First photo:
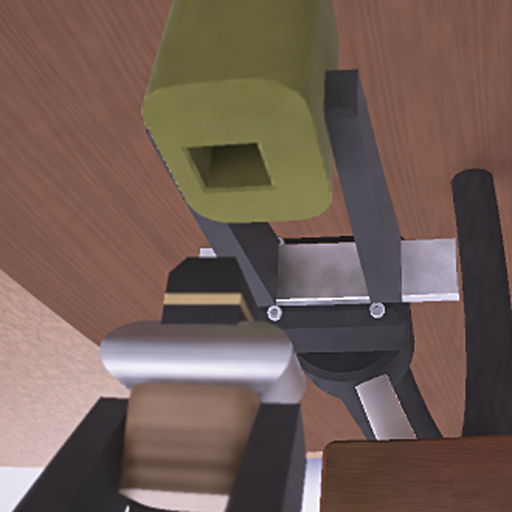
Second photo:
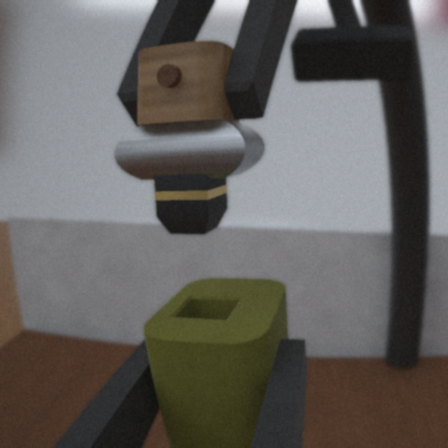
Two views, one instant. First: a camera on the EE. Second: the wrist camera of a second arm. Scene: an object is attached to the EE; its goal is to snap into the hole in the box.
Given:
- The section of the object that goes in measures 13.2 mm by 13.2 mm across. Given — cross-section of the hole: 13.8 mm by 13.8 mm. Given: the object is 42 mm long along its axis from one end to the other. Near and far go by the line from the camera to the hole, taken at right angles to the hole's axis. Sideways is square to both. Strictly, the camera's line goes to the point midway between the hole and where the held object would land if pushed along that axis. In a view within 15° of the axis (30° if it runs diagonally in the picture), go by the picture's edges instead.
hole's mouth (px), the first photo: (229, 169)
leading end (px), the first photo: (217, 268)
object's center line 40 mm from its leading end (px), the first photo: (194, 490)
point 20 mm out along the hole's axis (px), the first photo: (217, 260)
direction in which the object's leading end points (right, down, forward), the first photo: [-0.01, -0.85, 0.53]
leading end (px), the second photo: (194, 230)
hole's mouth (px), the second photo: (207, 306)
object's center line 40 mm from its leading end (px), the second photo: (190, 61)
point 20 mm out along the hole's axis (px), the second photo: (200, 229)
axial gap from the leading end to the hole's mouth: 0.020 m
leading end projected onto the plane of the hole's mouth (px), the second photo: (202, 310)
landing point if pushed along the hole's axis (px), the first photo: (229, 176)

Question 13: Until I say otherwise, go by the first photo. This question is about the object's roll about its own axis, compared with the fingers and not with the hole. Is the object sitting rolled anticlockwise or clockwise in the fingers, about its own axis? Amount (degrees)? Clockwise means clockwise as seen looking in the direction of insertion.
0 degrees

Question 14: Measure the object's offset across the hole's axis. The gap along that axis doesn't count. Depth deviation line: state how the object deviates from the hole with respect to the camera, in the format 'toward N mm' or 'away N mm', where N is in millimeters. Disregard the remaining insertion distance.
away 2 mm

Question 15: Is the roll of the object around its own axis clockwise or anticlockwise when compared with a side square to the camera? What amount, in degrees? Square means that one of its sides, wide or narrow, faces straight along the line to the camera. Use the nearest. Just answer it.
anticlockwise, 17 degrees

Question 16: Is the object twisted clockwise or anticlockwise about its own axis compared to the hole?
clockwise
